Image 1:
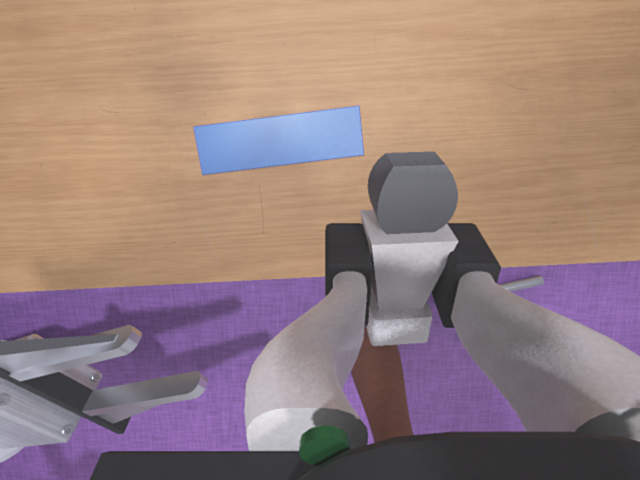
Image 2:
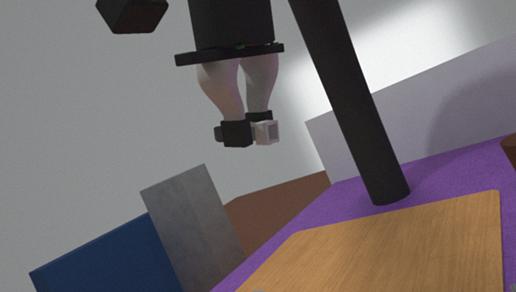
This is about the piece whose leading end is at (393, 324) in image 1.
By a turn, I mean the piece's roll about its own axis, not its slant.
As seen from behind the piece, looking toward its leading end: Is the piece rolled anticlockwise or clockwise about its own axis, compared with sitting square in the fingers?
anticlockwise
